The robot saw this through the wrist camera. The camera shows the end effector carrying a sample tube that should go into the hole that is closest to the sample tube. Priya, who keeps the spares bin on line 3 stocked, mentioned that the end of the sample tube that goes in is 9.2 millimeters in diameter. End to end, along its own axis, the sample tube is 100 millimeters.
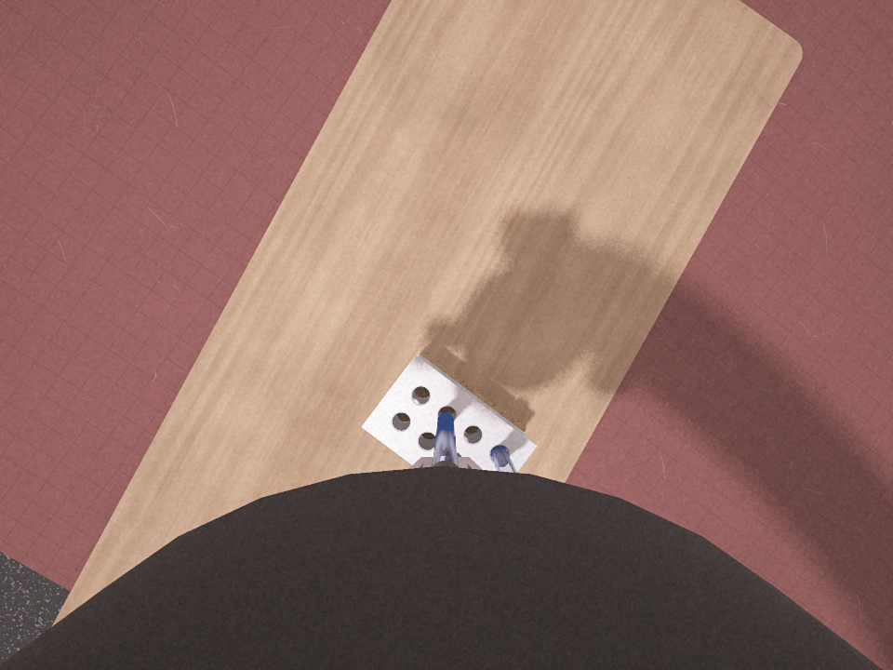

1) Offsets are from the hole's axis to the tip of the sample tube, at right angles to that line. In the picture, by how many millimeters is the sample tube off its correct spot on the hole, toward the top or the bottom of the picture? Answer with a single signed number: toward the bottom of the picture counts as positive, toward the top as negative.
+1.4 mm
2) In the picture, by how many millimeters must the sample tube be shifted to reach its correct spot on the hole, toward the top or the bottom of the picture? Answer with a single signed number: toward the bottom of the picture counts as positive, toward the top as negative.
-1.4 mm
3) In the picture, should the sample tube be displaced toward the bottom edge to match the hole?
No
